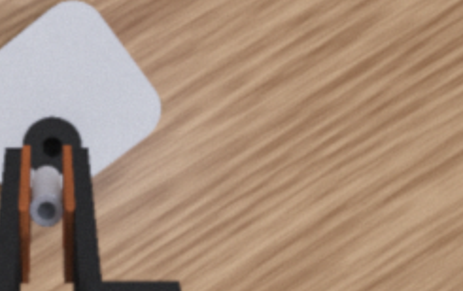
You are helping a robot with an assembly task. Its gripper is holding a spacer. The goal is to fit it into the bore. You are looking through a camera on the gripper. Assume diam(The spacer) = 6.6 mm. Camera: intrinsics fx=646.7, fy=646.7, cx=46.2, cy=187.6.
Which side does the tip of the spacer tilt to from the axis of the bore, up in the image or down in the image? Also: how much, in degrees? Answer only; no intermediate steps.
0°
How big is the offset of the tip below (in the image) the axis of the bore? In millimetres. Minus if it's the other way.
-5
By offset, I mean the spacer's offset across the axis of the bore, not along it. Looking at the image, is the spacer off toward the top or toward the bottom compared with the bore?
It's off toward the top of the image.
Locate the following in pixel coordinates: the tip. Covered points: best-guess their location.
(46, 180)
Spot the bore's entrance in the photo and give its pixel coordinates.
(52, 147)
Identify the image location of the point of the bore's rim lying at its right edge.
(62, 147)
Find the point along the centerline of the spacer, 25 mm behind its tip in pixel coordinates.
(46, 208)
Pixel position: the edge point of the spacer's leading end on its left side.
(32, 180)
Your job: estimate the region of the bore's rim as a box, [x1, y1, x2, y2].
[42, 136, 62, 157]
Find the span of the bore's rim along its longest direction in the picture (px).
21 px
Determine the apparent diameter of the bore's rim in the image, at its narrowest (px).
20 px
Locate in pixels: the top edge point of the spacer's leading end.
(46, 166)
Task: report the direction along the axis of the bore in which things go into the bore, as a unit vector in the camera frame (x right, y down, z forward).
[0.00, -0.23, 0.97]
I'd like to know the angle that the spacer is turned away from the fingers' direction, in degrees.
22°
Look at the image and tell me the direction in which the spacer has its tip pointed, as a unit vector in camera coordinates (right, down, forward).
[0.00, -0.23, 0.97]
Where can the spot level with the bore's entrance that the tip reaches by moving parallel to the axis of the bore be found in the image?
(47, 132)
